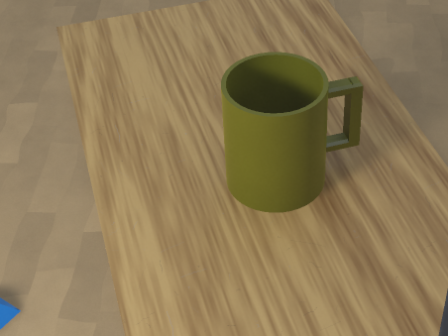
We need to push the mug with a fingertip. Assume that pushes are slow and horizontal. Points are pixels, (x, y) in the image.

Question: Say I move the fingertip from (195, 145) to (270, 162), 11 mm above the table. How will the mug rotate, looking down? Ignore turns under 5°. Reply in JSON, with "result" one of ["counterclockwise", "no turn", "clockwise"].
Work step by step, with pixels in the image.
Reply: In the image, it goes mostly right.
The center of mass is at (283, 136). Projected to the push's height, it's at (283, 165).
The push's line passes through the center of mass.
Pushing right, through the center of mass, slides it with almost no turn.
Answer: {"result": "no turn"}
